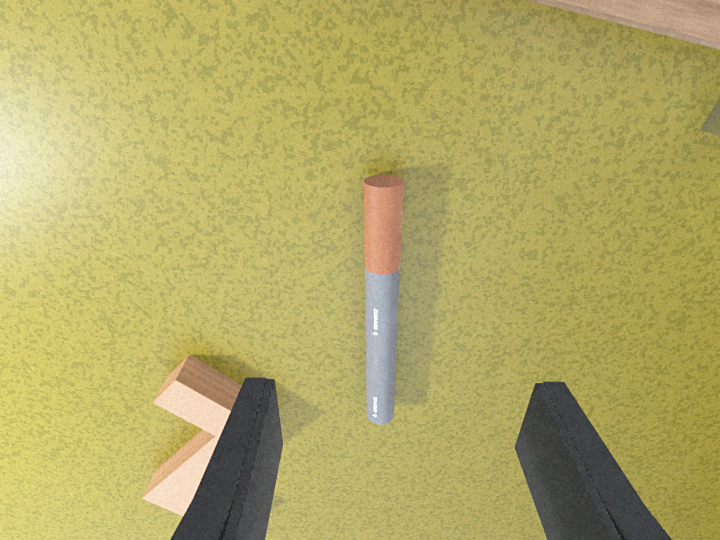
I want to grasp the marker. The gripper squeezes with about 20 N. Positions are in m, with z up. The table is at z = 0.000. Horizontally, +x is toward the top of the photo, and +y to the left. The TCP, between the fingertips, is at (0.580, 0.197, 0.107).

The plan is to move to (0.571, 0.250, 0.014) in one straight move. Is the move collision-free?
Yes.
